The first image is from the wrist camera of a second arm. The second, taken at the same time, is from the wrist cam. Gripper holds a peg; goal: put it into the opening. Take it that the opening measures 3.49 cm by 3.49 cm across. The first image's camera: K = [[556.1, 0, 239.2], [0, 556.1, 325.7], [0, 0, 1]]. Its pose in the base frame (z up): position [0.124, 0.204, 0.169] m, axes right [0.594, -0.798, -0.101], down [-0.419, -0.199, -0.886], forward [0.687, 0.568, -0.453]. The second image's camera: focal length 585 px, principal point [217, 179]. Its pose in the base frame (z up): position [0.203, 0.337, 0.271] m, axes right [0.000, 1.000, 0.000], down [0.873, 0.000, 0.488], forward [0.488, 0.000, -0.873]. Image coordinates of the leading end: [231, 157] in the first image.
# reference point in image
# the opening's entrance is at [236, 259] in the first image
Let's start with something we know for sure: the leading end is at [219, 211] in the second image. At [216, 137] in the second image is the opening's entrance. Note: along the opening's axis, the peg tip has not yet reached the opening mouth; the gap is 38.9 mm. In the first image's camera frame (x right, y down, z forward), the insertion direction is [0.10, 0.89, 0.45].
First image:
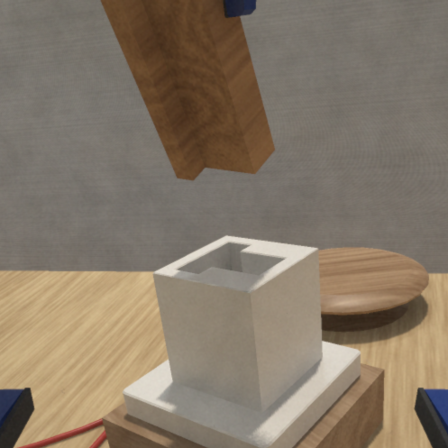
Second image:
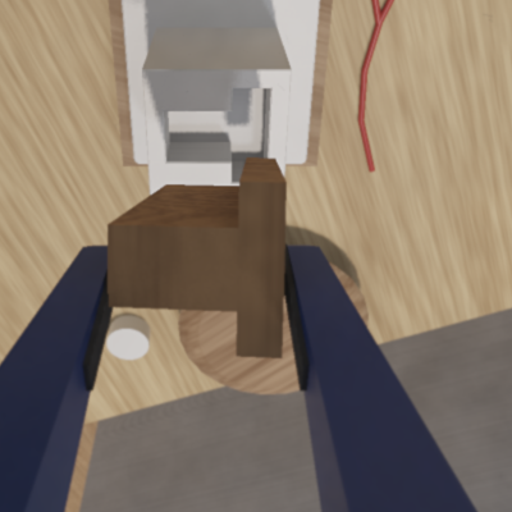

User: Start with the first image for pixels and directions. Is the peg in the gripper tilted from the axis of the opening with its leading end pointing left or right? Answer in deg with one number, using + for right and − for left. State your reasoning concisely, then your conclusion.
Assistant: Leading end at [231, 157]
50 mm back along its center line: [184, 20]
If it were straight, that would be at [214, 4]
The difference has a component of 30.5 px left
At about 3.11 px/mm, that's 30.5 / 3.11 = 9.8 mm
Its tail end leans asin(9.8 / 50) = 11° that way, so its leading end points right
Answer: 11
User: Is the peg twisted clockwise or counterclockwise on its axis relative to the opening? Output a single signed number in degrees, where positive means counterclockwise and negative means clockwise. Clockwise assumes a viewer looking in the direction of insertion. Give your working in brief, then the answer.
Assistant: Across its leading end, its midline runs from [199, 154] to [265, 161]
Matched to the opening, that would run from [199, 154] to [265, 161]
So it's rolled about 0°
Answer: 0
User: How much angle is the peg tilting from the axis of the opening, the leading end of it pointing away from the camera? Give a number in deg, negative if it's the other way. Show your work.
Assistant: If it were straight, the peg would be seen about 80° from end-on
It's seen about 59° from end-on
Its tail end leans 80 - 59 = 21° closer to the camera, so its leading end points farther from the camera
Answer: 21
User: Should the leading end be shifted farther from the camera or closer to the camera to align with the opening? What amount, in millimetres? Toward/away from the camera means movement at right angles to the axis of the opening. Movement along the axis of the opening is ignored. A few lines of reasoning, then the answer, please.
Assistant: The first image: leading end at [231, 157], opening at [236, 259]
The second image: leading end at [219, 211], opening at [216, 137]
Let g be the gap along the axis, d the offset away from the first image's camera, and s the offset to the right in the first image
s ≈ 2.2 mm
In the first image it looks 38.0 mm out along the axis: 0.94 g + 0.34 d = 38.0
In the second image it looks 0.9 mm across the axis (right is positive): 0.63 d - 0.78 s = 0.9
Solving: g = 38.9 mm, d = 4.2 mm
Answer: 4.2 mm closer
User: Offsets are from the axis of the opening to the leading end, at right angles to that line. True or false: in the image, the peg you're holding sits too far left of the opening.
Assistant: False
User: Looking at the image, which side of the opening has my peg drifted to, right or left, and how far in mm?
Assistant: Right, 2.2 mm
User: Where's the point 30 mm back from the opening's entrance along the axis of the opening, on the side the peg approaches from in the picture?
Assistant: [228, 184]
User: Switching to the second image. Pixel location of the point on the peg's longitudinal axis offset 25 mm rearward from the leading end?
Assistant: [212, 227]
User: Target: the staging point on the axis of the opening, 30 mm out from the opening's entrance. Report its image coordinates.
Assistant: [216, 181]
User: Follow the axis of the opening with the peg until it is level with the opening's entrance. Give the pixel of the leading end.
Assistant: [219, 149]
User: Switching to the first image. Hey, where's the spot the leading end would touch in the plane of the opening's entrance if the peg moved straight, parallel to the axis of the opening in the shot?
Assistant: [241, 255]
